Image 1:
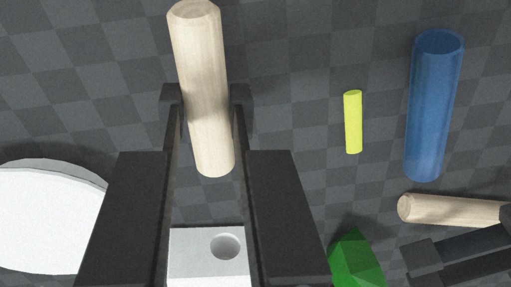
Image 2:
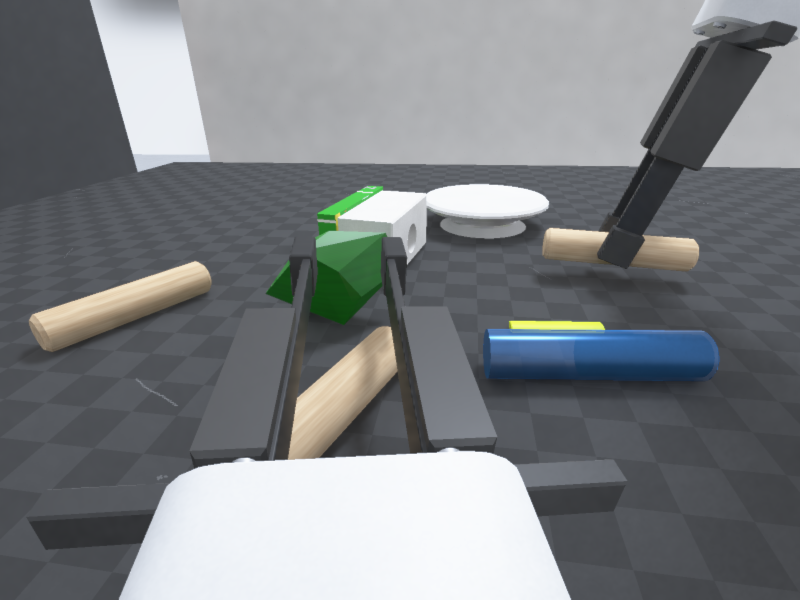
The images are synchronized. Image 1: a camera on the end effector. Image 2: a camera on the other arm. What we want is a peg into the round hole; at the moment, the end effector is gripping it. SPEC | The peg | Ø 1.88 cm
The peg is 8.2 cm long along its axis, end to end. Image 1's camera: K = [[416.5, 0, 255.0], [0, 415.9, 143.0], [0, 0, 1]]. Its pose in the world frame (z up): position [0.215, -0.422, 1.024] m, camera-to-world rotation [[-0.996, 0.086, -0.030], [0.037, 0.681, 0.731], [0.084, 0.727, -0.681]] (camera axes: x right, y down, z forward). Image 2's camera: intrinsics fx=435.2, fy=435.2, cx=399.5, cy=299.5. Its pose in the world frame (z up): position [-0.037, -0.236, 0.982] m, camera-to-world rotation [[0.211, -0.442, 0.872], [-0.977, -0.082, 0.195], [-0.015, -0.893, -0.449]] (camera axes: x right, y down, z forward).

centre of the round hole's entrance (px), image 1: (225, 246)
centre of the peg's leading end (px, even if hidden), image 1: (215, 165)
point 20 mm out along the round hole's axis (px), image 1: (226, 229)
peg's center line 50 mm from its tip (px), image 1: (203, 82)
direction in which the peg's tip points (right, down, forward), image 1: [0.03, 0.70, 0.71]
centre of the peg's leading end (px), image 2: (544, 243)
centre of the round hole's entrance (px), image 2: (412, 238)
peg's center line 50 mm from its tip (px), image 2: (632, 250)
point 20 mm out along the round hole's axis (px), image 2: (441, 241)
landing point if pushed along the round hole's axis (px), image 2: (415, 231)
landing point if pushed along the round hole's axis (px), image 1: (215, 249)

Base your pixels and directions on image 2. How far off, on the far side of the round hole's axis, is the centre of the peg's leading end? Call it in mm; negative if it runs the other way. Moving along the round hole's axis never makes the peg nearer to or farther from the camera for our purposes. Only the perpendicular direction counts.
5

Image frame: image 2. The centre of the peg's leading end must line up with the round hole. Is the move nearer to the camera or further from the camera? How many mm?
nearer, 5 mm

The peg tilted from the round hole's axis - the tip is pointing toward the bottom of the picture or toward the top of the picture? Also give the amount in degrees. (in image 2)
0°

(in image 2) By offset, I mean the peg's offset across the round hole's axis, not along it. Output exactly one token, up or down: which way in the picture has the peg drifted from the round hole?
up

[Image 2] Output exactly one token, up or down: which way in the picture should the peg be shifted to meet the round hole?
down

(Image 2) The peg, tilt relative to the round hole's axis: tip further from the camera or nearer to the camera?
nearer

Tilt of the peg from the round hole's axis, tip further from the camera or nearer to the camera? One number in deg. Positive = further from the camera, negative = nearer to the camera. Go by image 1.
-1

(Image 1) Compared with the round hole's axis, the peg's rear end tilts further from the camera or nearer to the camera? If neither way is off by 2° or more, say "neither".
neither
